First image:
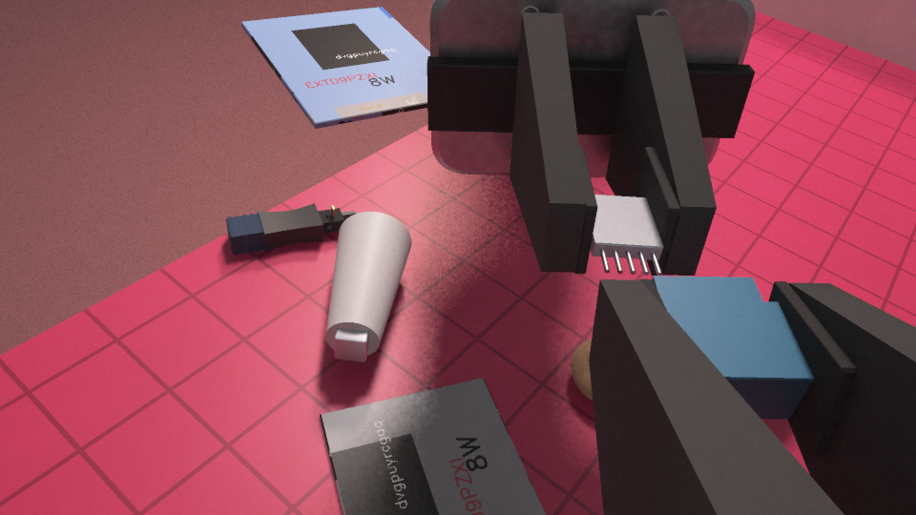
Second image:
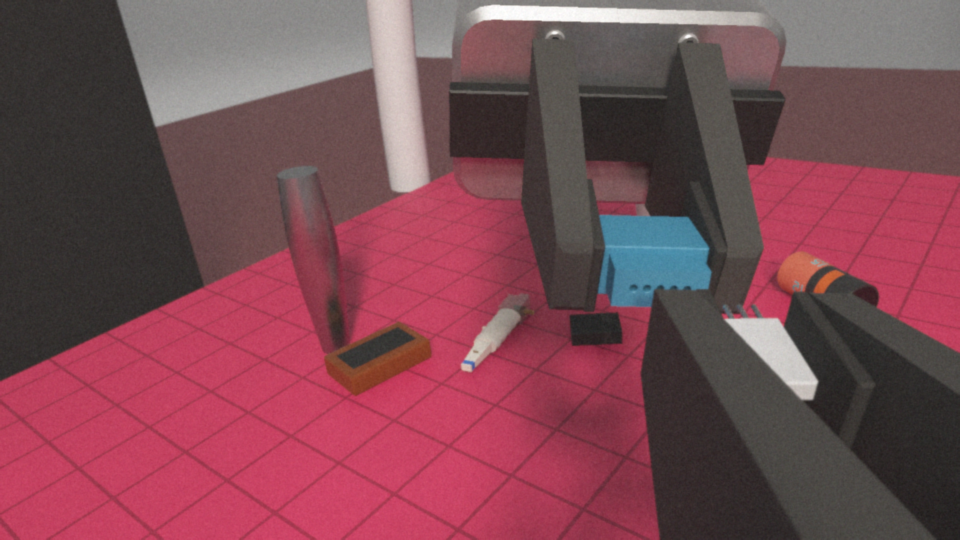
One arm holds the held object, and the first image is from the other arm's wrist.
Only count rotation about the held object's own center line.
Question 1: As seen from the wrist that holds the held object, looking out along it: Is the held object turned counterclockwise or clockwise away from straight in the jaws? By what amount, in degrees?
3 degrees counterclockwise
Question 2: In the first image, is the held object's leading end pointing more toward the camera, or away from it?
toward
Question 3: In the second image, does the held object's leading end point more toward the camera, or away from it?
away
